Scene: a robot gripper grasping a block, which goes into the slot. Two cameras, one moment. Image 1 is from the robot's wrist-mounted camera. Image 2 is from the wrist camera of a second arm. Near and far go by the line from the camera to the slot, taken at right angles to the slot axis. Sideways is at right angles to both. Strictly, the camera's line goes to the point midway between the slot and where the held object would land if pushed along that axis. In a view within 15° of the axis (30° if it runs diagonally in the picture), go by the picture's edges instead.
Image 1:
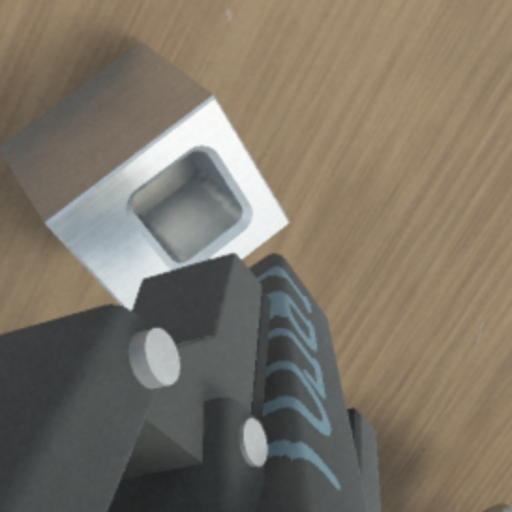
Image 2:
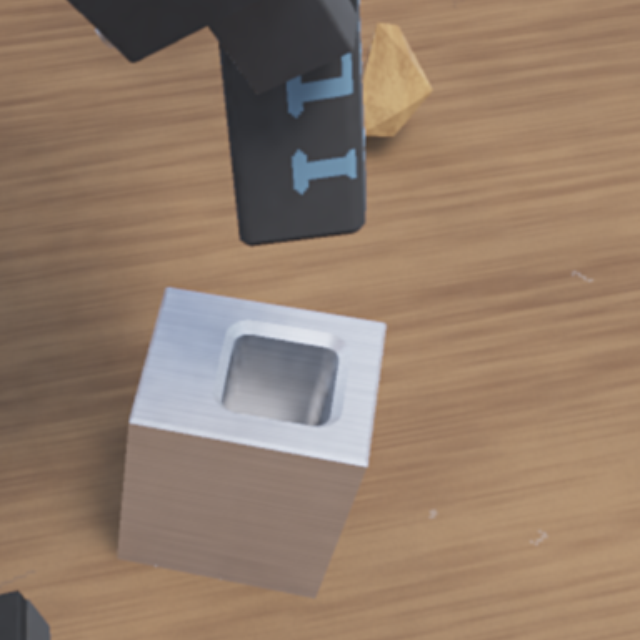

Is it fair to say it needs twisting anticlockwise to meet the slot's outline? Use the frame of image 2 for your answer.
No
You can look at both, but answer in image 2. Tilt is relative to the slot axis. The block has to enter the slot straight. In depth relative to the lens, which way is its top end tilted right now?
Away from the lens
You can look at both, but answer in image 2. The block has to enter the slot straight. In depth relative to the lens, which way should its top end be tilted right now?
Toward the lens
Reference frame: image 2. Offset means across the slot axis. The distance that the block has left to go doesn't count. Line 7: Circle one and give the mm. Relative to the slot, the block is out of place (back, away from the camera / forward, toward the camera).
Forward, toward the camera, 3.7 mm
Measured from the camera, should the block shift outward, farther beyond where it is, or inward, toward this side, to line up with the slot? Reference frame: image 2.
Outward
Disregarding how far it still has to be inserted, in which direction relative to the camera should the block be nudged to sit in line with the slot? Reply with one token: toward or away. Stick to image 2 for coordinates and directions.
away
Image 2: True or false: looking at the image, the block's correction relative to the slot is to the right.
True
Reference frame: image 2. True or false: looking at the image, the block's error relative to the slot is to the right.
False
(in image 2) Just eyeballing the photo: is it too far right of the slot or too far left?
It's too far left.
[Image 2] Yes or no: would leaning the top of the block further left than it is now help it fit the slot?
no
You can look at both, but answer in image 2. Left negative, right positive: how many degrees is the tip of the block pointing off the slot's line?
17°
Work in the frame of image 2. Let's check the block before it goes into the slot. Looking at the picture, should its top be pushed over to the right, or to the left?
Right
